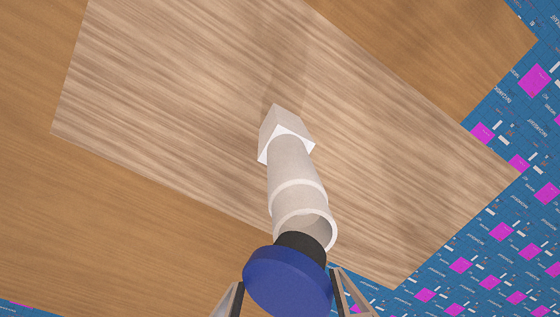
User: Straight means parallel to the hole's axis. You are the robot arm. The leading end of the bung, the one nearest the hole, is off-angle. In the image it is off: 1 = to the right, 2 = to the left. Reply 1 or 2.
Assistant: 1

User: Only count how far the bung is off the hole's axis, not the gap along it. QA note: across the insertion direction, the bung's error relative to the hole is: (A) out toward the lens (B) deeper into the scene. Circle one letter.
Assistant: B

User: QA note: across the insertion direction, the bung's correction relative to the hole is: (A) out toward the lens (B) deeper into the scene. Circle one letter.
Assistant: A

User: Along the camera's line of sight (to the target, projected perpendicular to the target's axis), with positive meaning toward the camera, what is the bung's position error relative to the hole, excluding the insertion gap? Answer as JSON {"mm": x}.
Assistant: {"mm": -1.7}

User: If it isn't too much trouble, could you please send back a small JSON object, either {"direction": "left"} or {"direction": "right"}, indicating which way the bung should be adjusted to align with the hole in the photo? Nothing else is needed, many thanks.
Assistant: {"direction": "right"}
